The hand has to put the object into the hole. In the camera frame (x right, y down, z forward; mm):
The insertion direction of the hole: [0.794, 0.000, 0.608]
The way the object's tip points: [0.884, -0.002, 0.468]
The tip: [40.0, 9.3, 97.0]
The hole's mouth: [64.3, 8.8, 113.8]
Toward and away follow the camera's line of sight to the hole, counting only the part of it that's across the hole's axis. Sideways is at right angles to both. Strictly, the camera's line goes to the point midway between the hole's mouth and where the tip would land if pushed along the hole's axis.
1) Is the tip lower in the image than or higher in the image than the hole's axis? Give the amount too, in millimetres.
lower, 0.2 mm

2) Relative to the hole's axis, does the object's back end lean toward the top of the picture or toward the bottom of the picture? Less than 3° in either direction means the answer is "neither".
neither

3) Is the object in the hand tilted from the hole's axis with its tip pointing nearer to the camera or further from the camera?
nearer

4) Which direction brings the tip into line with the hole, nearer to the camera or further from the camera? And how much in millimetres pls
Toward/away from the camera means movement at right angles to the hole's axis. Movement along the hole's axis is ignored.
nearer, 1.5 mm
